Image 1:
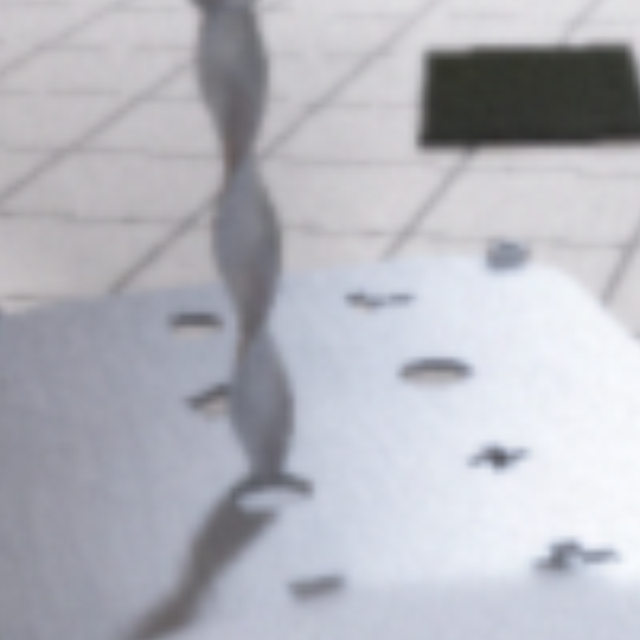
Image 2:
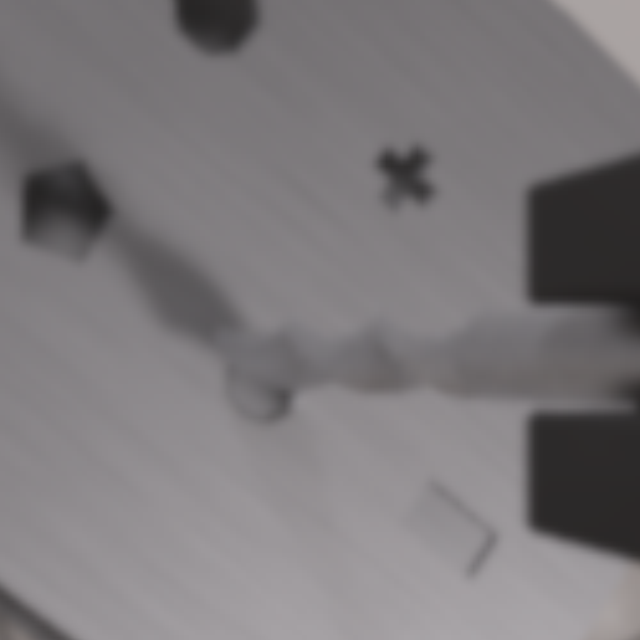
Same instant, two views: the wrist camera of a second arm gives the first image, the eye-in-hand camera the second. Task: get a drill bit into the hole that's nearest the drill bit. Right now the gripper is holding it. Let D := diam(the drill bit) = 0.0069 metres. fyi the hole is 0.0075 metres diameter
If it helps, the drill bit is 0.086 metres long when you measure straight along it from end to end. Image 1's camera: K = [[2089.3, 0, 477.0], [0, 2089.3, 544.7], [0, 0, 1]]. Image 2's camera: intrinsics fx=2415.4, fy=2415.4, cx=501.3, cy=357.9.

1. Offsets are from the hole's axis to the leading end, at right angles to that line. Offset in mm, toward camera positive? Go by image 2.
2.8 mm

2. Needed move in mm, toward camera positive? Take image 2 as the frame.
-2.8 mm

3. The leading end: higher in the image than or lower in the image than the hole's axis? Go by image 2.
higher

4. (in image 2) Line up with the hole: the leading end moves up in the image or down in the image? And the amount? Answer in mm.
down, 2.4 mm

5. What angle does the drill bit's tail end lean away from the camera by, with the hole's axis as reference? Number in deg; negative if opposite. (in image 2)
0

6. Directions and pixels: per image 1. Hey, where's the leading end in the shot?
(265, 466)

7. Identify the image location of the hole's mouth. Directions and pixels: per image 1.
(271, 491)

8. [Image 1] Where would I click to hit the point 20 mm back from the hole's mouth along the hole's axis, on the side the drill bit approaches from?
(256, 305)

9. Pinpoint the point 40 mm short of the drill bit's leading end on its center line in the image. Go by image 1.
(232, 82)

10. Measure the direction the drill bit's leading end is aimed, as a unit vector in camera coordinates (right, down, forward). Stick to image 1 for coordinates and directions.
[0.03, 0.89, 0.46]

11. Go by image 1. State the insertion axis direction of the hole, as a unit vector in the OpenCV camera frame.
[0.03, 0.89, 0.46]

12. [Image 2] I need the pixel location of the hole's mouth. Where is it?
(266, 376)

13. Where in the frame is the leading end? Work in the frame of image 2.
(243, 351)

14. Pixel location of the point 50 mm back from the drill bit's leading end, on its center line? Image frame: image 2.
(508, 355)

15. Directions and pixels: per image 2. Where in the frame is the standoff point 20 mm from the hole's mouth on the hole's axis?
(359, 378)

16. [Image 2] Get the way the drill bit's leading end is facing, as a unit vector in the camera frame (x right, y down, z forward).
[-0.49, -0.01, 0.87]

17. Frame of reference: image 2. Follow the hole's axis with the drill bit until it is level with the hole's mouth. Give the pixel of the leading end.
(238, 351)

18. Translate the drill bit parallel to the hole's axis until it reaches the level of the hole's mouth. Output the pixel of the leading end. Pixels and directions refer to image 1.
(266, 476)

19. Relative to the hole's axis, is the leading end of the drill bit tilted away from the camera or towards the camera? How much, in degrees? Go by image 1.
0 degrees
